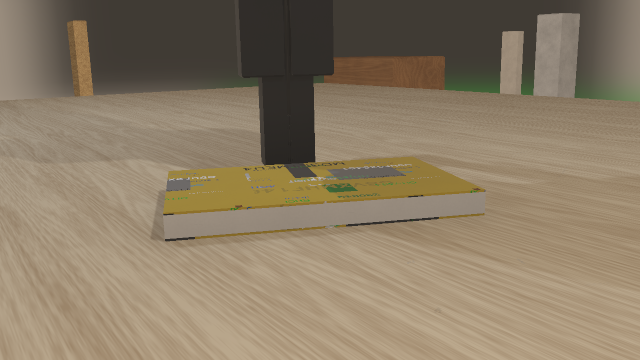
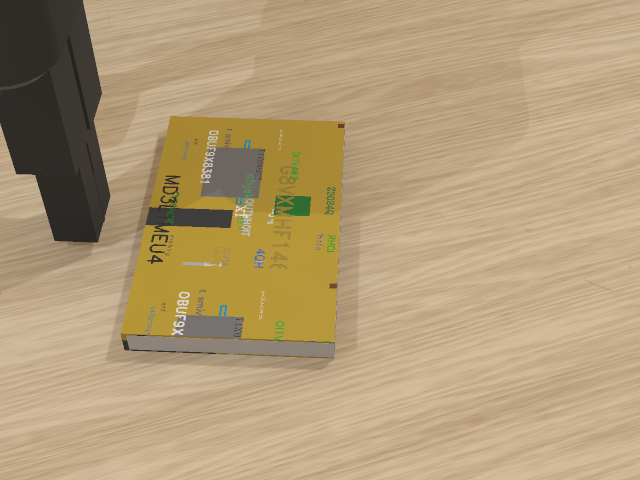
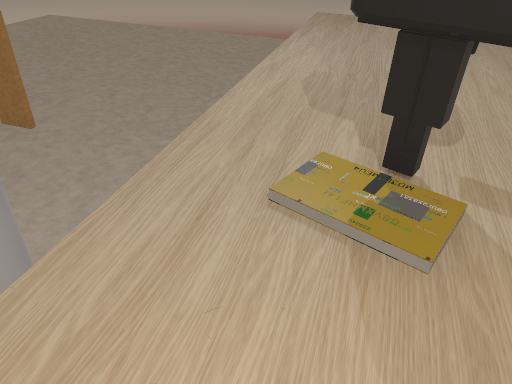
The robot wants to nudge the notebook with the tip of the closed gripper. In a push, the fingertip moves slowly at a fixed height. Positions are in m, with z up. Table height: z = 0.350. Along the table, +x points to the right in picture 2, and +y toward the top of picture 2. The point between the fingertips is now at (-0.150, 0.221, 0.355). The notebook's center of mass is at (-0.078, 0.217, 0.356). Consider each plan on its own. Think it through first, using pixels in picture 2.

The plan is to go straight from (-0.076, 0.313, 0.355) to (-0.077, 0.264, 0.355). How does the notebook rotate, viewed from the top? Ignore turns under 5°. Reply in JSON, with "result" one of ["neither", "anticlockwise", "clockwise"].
Center of mass: (244, 225)
Path: (258, 87) to (252, 152)
The line of the push goes through the center of mass.
That leaves almost no lever to turn it.
Answer: {"result": "neither"}

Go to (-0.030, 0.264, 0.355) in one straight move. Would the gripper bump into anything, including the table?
Path of the gripper's tip: (83, 220) to (350, 154)
Height above the table: 0.005 m to 0.005 m
After 0.022 m, a finger hits the notebook at (153, 209).
Answer: Yes

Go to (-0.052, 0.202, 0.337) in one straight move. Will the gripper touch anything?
Path of the gripper's tip: (83, 220) to (305, 277)
Height above the table: 0.005 m to -0.013 m
After 0.021 m, a finger hits the notebook at (149, 233).
Answer: Yes

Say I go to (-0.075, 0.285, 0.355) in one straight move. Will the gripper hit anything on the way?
Path of the gripper's tip: (83, 220) to (259, 124)
Height above the table: 0.005 m to 0.005 m
After 0.028 m, a finger hits the notebook at (157, 192).
Answer: Yes

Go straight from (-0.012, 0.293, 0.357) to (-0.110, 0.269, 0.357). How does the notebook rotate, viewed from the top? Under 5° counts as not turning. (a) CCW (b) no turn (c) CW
Center of mass: (244, 225)
Path: (386, 111) to (183, 144)
Looking along the push, its line passes 0.058 m right of the center of mass.
Pushing on the right turns it counterclockwise.
Answer: a
